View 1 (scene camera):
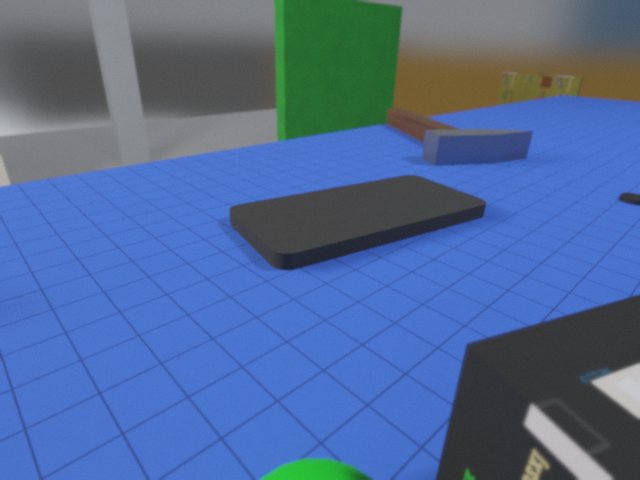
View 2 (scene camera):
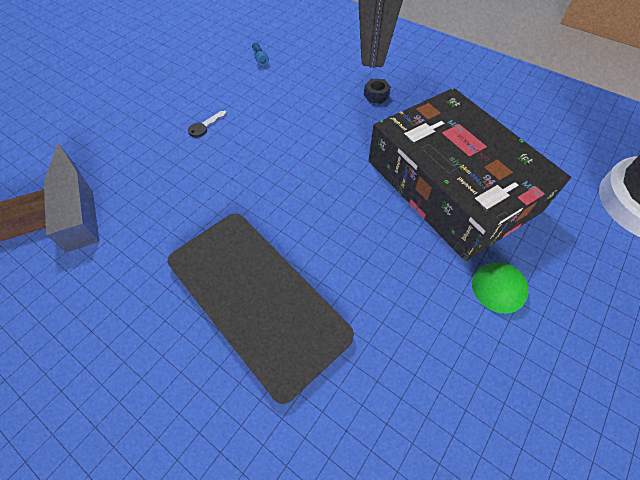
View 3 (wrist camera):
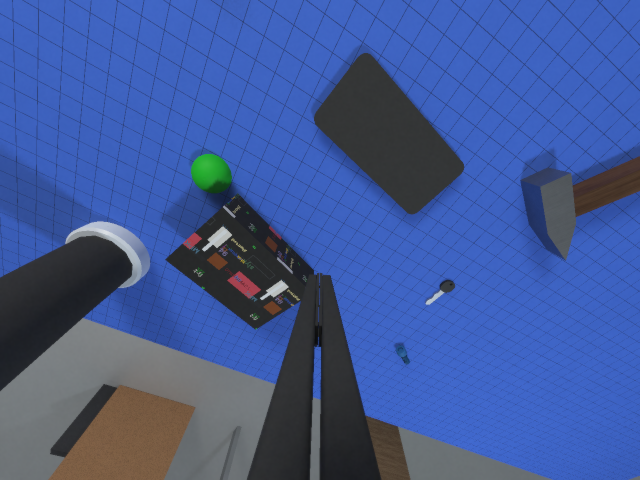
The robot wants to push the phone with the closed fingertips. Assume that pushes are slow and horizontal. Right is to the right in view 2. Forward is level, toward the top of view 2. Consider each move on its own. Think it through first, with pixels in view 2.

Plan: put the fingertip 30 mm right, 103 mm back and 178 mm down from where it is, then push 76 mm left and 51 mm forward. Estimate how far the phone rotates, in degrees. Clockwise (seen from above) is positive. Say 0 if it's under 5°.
Center of mass: (256, 296)
Path: (398, 391) to (291, 319)
The line of the push goes through the center of mass.
That leaves almost no lever to turn it.
Answer: 0

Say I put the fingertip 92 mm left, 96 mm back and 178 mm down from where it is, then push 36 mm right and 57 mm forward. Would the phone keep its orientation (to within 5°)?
Center of mass: (256, 296)
Path: (223, 380) to (279, 304)
Looking along the push, its line passes 19 mm right of the center of mass.
Pushing on the right turns it counterclockwise.
Answer: No.
